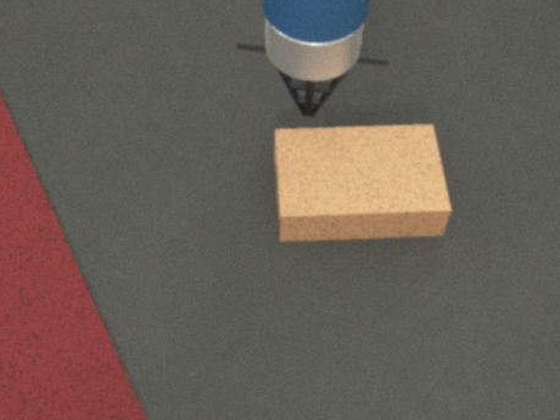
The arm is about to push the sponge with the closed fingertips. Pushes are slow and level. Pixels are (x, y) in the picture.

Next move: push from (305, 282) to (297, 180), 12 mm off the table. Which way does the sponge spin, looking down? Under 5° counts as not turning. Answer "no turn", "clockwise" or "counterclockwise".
clockwise
